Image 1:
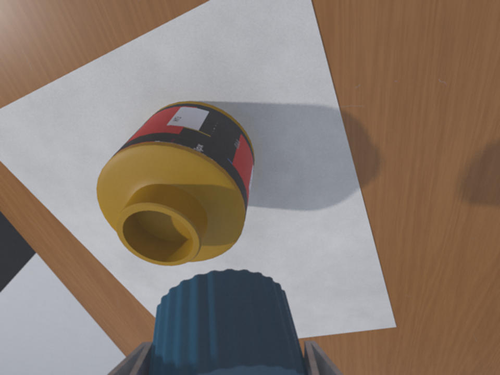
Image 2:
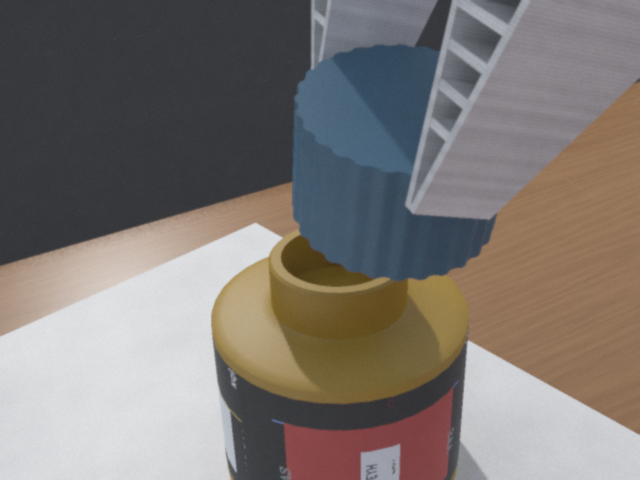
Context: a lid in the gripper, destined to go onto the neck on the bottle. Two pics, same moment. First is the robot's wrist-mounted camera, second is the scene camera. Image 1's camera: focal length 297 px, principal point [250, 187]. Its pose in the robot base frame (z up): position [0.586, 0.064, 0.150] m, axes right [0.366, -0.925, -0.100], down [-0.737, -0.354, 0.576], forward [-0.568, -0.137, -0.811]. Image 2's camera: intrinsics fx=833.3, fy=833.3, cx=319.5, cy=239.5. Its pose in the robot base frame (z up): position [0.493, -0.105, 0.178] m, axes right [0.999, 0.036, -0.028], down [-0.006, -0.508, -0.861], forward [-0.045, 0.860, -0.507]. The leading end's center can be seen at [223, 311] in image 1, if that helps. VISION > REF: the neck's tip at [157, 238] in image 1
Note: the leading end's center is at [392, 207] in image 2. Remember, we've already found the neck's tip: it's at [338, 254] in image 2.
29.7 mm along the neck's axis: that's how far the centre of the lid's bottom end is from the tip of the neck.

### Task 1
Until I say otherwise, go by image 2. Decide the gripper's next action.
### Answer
Tilt the lid's rear end 5 deg left and 13 deg to the far side, pivoting on its leading end. Shift the lid 12.4 mm left and 29.8 mm to the far side. Then push it straight on.
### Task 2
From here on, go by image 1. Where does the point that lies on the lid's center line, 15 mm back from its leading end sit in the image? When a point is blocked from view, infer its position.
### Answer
[227, 360]
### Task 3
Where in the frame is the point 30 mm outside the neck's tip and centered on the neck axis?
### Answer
[125, 303]
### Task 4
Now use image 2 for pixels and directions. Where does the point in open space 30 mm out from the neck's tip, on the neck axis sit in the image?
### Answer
[336, 146]
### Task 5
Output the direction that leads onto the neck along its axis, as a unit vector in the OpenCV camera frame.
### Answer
[0.03, 0.86, 0.51]
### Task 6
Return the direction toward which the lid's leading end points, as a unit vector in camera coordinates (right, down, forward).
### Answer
[-0.04, 0.72, 0.69]
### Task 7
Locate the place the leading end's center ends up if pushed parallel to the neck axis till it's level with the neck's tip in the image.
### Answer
[390, 325]
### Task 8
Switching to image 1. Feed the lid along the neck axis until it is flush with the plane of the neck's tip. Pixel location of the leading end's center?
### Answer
[236, 243]
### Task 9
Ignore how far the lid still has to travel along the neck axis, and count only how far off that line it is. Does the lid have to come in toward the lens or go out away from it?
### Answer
out
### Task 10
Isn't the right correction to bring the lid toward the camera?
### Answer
No
